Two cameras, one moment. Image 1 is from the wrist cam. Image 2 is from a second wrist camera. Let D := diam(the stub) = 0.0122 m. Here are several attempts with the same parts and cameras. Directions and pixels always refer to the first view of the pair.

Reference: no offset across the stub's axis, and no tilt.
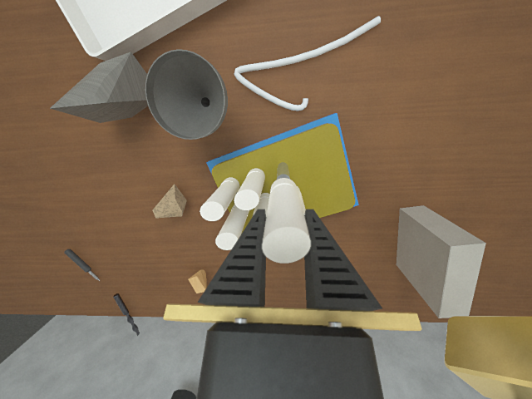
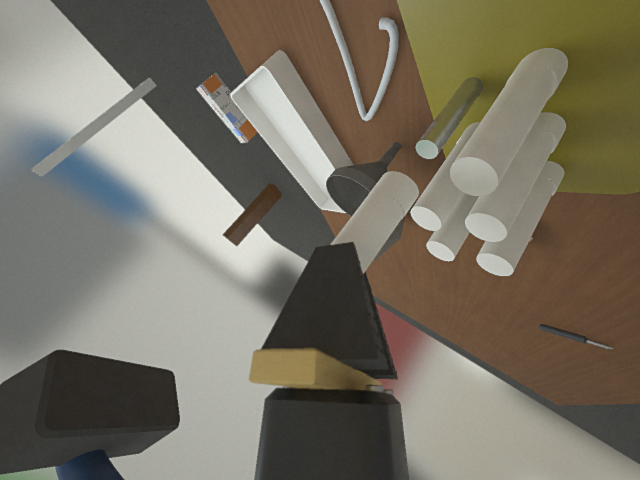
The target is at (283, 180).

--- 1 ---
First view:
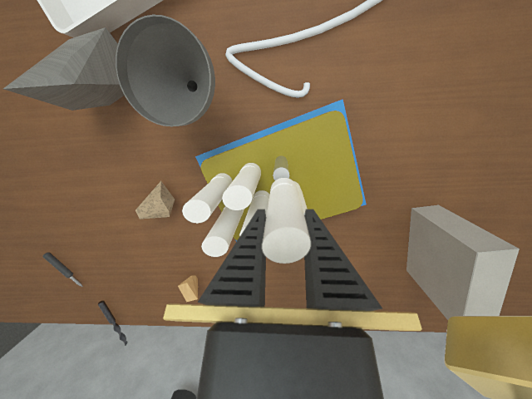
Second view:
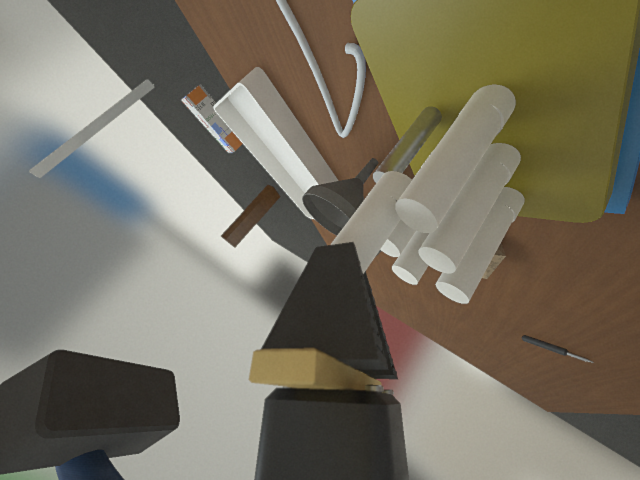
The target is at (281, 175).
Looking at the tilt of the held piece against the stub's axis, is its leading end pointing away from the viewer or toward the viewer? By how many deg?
0°
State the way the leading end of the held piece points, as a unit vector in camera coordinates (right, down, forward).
[0.07, -0.36, 0.93]
